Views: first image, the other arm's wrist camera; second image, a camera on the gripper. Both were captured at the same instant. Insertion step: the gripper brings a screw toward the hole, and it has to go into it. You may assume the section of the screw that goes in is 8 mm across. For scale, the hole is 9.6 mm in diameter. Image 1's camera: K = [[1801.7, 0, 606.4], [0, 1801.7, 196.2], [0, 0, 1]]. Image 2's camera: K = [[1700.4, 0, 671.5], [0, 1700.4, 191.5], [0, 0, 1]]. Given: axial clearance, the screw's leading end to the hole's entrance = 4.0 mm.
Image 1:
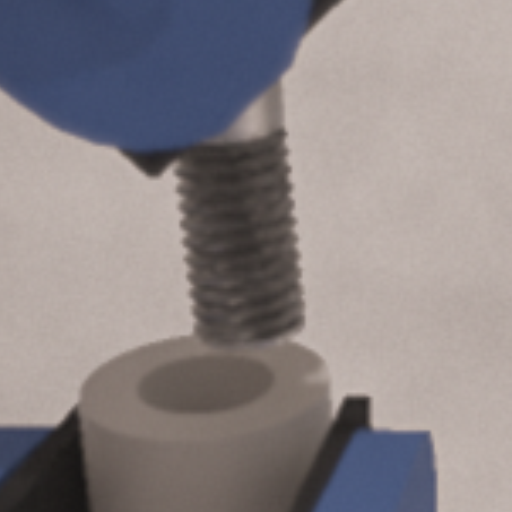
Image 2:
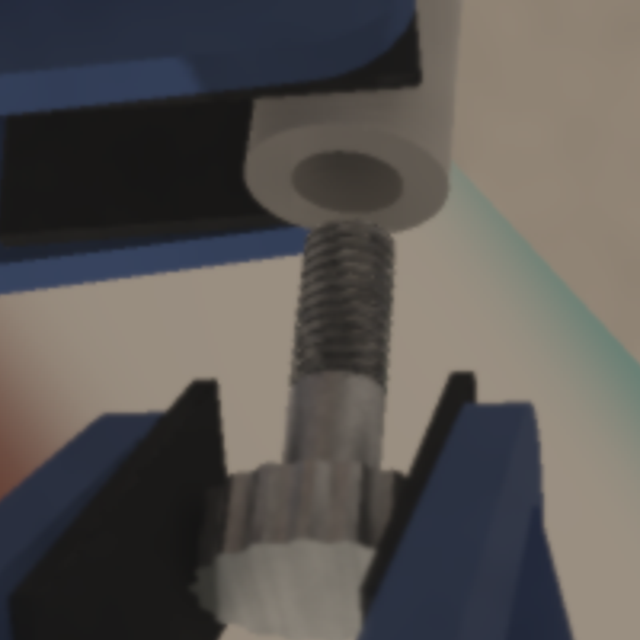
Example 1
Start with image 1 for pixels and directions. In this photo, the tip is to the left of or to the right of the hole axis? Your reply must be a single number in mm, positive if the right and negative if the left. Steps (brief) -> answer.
Tip at (251, 330), hole at (206, 383)
Gap along the axis ≈ 4.0 mm
Pushed straight in, it lands at (254, 381)
Its miss has a component of 48.7 px to the right
Scale that way ≈ 14.47 px/mm
Offset = 48.7 / 14.47 = 3.4 mm
=> +3.4

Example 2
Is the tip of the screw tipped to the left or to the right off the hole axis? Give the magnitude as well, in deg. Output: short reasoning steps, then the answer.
Tip at (251, 330)
10 mm back along its center line: (235, 195)
If it were straight, that would be at (241, 196)
The difference has a component of 6.1 px to the left
At about 14.97 px/mm, that's 6.1 / 14.97 = 0.4 mm
Its rear end leans asin(0.4 / 10) = 2° that way, so its tip points to the right
=> right, 2°
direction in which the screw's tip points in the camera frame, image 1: [0.04, 0.95, 0.32]
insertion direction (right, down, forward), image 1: [0.00, 0.94, 0.35]
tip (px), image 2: (350, 243)
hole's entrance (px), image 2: (347, 183)
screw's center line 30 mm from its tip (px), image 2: (322, 569)
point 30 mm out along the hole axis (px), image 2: (311, 510)
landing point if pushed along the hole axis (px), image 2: (354, 204)

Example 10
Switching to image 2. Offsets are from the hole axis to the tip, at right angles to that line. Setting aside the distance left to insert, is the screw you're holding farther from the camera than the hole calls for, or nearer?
Farther
